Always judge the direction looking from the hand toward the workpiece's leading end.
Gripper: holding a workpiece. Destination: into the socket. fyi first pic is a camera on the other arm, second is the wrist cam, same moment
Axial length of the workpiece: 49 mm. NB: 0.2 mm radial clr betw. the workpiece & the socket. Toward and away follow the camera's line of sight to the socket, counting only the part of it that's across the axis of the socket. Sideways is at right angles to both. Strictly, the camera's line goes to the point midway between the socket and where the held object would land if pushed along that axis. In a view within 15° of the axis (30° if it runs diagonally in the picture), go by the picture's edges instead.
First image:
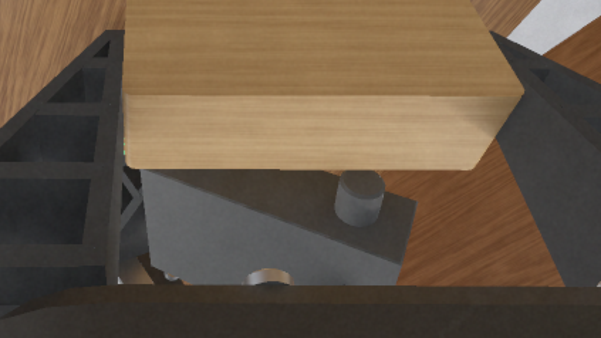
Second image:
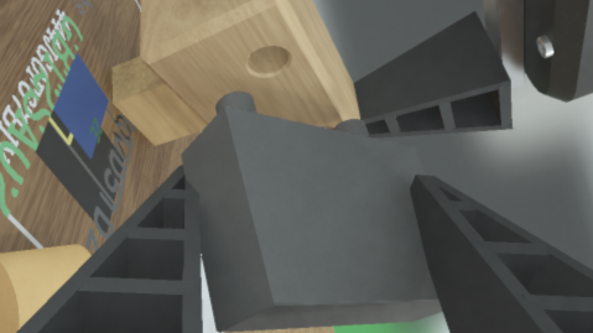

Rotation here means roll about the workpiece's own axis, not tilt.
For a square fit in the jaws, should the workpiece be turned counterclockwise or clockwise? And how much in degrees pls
Counterclockwise, 28°
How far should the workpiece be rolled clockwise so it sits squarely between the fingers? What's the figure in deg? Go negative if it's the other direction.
-28
